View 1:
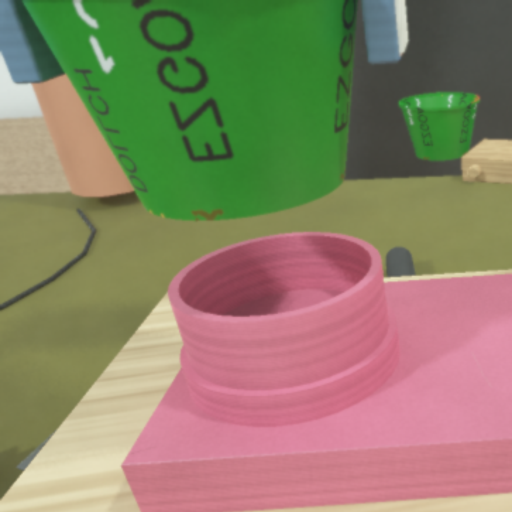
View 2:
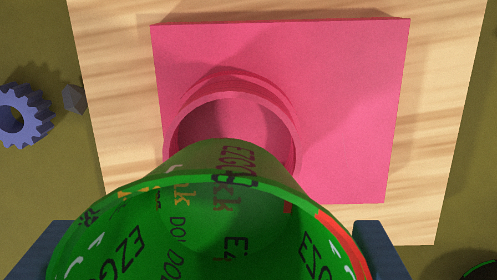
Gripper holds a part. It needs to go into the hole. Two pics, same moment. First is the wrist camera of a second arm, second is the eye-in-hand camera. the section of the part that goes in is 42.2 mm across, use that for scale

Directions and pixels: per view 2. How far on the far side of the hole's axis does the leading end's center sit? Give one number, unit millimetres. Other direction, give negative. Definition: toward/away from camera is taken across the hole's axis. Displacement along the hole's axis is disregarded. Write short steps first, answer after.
View 2: leading end at (224, 202), hole at (232, 159)
View 1: leading end at (247, 186), hole at (277, 270)
Let g be the gap along the axis, d the offset away from view 2's camera, and s the offset to the right in view 2
s ≈ -0.9 mm
In view 2 it looks 13.0 mm out along the axis: 0.43 g + 0.9 d + 0.01 s = 13.0
In view 1 it looks 19.1 mm out along the axis: 0.92 g - 0.35 d - 0.16 s = 19.1
Solving: g = 22.1 mm, d = 3.9 mm
=> 3.9

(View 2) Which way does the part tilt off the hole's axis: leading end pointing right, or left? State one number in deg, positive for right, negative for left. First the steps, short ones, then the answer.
Leading end at (224, 202)
30 mm back along its center line: (216, 276)
If it were straight, that would be at (216, 276)
The difference has a component of 0.0 px right
At about 4.53 px/mm, that's 0.0 / 4.53 = 0.0 mm
Its back end leans asin(0.0 / 30) = 0° that way
=> 0

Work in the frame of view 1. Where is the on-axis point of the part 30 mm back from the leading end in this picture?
(212, 34)

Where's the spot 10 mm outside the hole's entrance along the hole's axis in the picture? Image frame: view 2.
(231, 172)

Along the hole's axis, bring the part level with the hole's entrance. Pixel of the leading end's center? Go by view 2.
(228, 169)

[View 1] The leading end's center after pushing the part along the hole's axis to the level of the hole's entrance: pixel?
(268, 277)
